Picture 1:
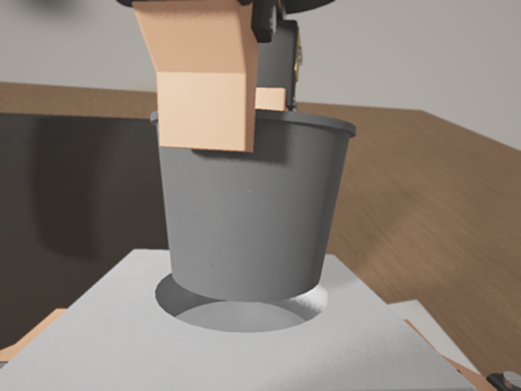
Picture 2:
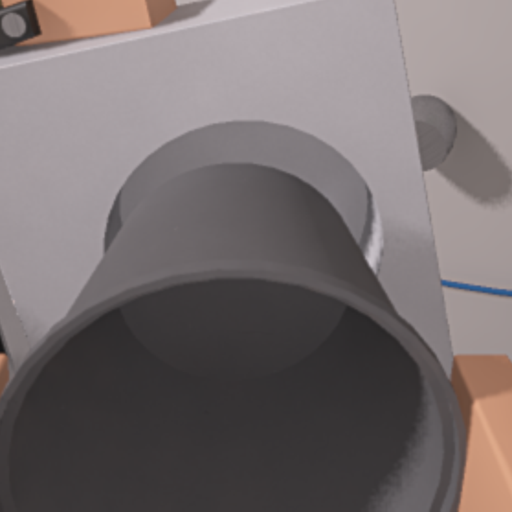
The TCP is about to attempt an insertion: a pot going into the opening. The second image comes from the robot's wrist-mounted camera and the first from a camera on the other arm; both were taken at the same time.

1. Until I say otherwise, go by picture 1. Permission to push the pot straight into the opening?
Yes. It's lined up and straight, so push it straight in.

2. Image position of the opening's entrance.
[243, 285]

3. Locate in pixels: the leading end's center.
[247, 269]

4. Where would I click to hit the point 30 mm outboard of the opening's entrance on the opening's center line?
[248, 194]

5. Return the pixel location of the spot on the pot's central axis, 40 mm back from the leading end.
[253, 141]

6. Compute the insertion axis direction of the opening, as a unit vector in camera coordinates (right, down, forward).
[-0.06, 0.99, 0.10]

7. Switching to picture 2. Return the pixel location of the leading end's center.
[235, 276]

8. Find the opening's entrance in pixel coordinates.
[245, 251]

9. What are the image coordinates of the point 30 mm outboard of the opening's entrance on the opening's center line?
[246, 356]

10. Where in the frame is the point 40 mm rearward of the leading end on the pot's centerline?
[231, 451]

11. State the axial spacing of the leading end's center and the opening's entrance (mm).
7 mm

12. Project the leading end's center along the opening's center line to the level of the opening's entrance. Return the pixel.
[235, 257]

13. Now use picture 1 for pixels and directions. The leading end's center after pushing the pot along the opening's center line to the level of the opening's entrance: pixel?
[246, 288]
